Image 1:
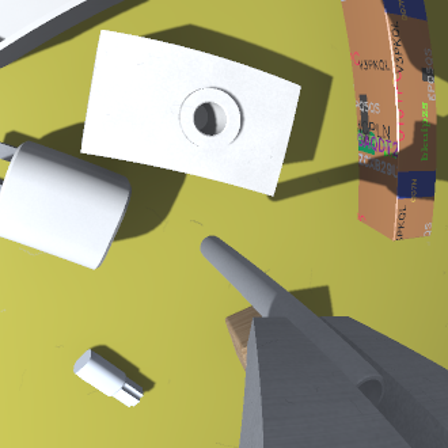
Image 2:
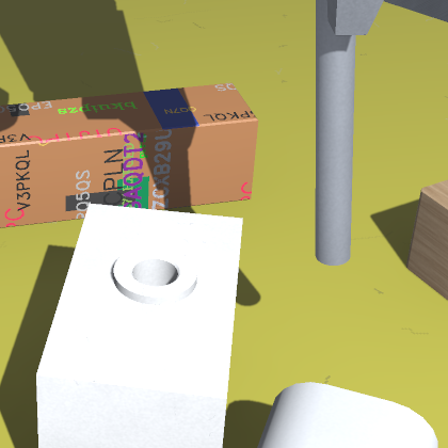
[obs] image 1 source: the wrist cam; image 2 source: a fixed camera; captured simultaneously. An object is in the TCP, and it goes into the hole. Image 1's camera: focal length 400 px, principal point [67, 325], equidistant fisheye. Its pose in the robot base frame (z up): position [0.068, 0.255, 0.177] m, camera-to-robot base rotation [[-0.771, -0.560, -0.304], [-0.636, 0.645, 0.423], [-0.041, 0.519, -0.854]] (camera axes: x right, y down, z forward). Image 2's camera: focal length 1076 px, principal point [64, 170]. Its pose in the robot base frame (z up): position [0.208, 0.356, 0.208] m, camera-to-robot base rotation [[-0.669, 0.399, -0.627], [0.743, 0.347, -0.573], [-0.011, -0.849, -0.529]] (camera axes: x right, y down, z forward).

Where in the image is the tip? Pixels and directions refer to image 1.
[211, 247]

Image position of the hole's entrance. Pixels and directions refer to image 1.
[211, 118]

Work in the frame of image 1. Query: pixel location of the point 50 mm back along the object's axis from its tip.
[271, 300]

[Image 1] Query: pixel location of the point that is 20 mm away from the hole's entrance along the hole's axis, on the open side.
[232, 122]

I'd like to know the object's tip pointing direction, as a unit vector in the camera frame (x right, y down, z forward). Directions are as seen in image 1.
[0.05, -0.42, 0.91]

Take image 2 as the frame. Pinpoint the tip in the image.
[332, 255]

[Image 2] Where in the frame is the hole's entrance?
[155, 270]

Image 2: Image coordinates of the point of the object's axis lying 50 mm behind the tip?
[335, 74]

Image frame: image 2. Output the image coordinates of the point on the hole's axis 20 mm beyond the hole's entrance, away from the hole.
[158, 203]

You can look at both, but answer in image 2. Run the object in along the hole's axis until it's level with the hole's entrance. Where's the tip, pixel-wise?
[331, 263]

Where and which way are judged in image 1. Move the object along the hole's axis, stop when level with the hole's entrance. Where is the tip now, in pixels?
[209, 244]

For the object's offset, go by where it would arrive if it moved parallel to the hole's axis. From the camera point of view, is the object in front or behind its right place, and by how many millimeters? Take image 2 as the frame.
Behind, 10.8 mm

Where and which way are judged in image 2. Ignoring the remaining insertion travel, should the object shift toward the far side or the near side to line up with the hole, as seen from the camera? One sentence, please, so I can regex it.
It should shift toward the near side.

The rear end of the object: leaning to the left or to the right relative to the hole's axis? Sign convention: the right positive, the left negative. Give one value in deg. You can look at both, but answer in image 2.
-6

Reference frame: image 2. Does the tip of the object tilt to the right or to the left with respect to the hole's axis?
right

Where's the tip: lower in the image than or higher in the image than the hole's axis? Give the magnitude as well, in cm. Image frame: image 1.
lower, 4.36 cm

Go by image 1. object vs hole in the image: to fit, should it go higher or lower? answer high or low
high

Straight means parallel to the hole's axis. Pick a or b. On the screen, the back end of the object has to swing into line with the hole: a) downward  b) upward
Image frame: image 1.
a

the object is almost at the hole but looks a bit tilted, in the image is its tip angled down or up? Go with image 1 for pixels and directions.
its tip is angled down.
